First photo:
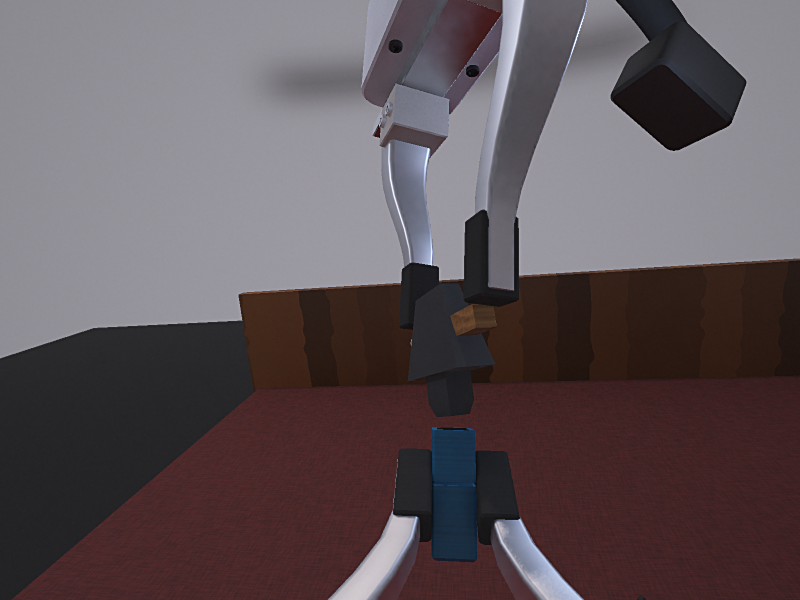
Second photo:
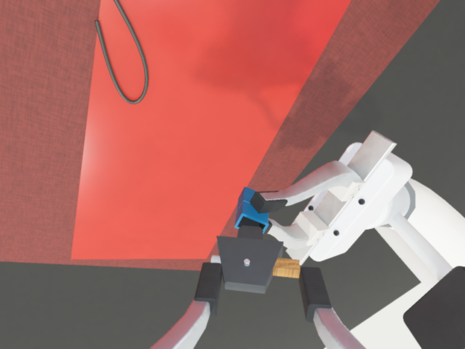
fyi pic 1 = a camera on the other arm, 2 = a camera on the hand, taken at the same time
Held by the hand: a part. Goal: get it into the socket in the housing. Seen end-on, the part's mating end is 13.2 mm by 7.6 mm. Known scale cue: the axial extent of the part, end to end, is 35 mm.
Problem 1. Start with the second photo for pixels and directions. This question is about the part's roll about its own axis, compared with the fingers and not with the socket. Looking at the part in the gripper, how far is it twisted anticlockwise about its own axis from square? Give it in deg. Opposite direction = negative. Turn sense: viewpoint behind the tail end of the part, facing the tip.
0
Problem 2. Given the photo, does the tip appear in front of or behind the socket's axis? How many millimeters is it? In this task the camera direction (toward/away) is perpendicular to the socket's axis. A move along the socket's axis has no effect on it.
0 mm
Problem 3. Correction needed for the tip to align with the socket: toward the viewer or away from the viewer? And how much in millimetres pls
0 mm
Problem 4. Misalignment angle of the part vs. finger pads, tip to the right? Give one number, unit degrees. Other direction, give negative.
4
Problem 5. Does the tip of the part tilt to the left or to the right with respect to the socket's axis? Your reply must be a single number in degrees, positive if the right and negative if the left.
3
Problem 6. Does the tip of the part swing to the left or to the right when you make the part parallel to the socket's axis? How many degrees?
Left, 3°
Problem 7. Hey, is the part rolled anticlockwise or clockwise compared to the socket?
Anticlockwise
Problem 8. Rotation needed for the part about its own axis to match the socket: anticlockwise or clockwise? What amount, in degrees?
Clockwise, 24°
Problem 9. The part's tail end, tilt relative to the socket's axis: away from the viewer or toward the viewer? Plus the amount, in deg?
Away, 7°
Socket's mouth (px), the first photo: (452, 428)
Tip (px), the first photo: (452, 415)
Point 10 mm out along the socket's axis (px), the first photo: (452, 391)
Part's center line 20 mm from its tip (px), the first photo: (442, 343)
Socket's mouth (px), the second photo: (251, 225)
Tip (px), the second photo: (251, 229)
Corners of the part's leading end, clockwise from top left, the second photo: (242, 225), (260, 226), (259, 233), (242, 232)
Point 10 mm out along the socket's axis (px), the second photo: (250, 237)
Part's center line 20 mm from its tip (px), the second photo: (247, 259)
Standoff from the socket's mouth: 3 mm
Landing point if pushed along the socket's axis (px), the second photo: (251, 225)
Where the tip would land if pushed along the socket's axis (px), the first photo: (452, 428)
